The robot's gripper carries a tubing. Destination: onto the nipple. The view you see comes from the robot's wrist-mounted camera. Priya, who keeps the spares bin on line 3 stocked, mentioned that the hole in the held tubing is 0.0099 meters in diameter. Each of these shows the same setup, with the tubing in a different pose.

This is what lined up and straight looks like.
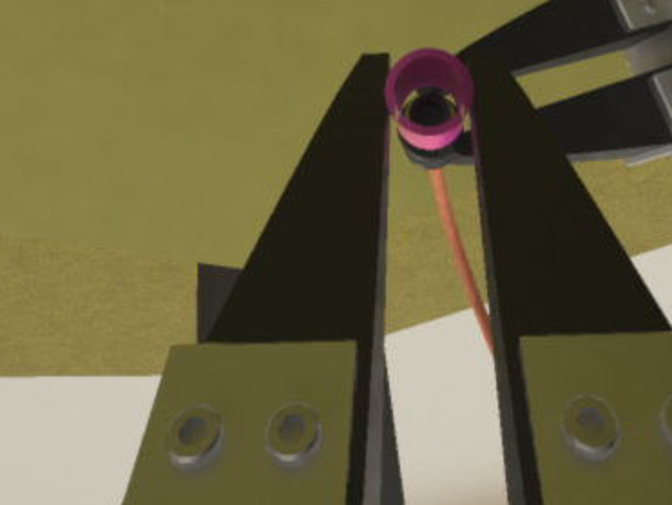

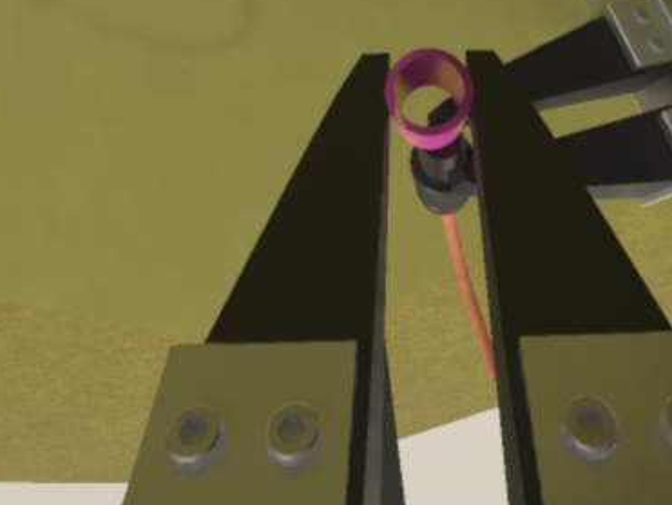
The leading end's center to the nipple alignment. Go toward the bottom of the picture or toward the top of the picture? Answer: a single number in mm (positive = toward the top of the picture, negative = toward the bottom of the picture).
-3
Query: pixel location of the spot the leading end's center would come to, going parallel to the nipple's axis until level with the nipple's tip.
(430, 120)

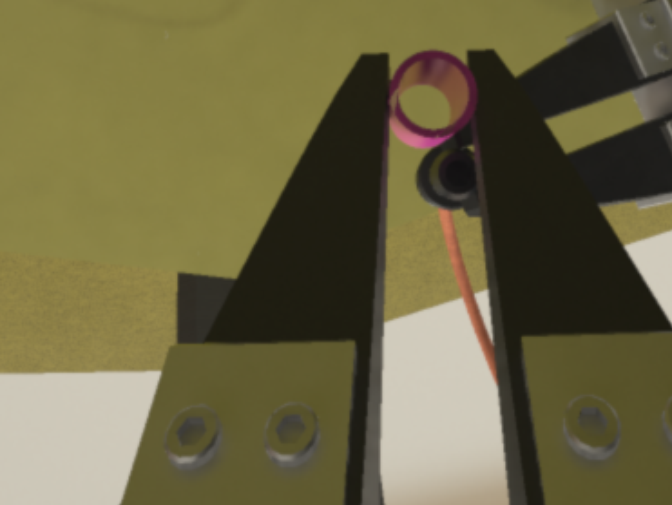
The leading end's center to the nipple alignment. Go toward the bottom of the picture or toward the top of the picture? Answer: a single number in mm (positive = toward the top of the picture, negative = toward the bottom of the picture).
-10
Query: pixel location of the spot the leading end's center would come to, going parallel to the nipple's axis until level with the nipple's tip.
(422, 115)

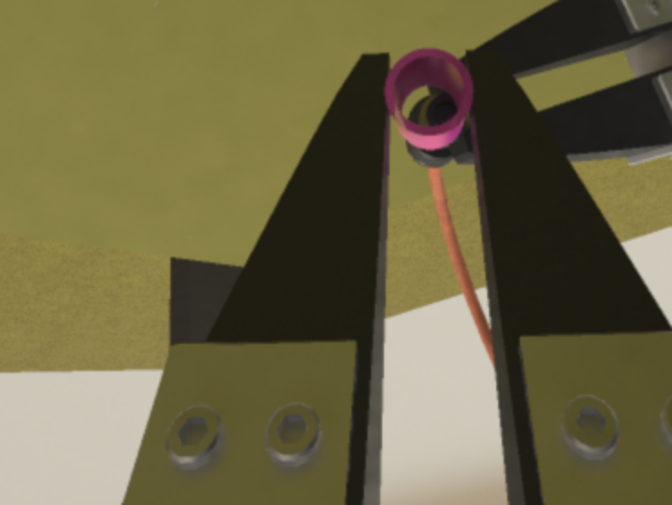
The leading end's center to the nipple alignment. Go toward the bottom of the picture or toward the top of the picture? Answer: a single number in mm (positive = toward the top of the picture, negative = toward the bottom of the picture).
0
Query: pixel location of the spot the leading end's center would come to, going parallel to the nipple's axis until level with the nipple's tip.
(429, 114)

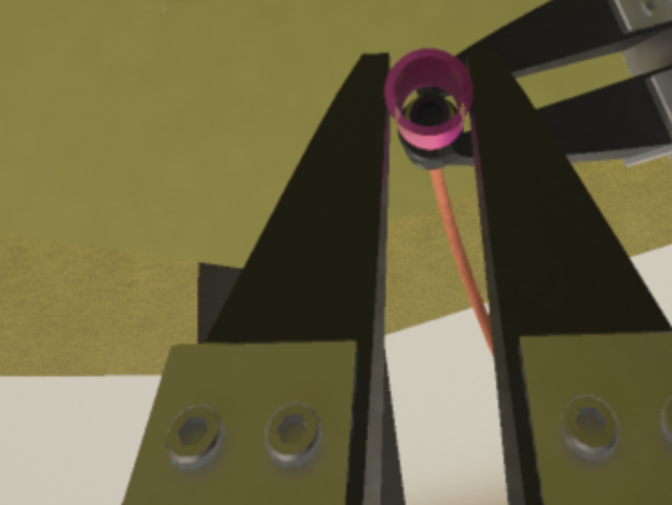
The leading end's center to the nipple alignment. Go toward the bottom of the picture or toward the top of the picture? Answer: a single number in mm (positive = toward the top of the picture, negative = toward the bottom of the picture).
0
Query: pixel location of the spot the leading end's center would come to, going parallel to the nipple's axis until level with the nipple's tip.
(430, 115)

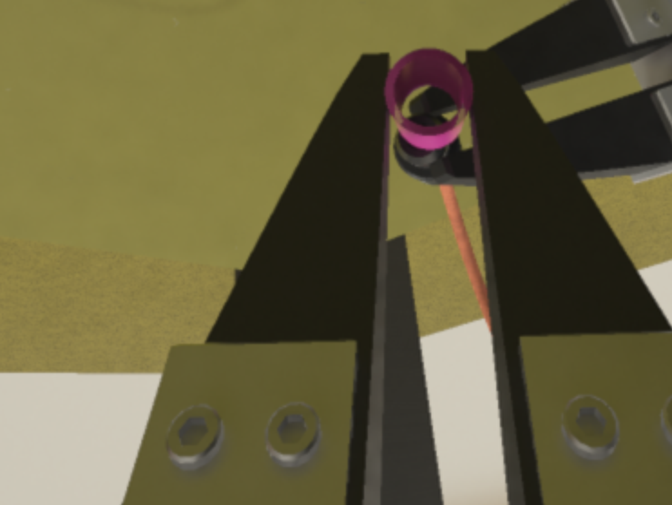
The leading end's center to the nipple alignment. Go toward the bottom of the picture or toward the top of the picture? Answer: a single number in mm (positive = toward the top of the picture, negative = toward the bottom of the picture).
-4
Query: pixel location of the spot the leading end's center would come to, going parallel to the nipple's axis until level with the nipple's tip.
(429, 114)
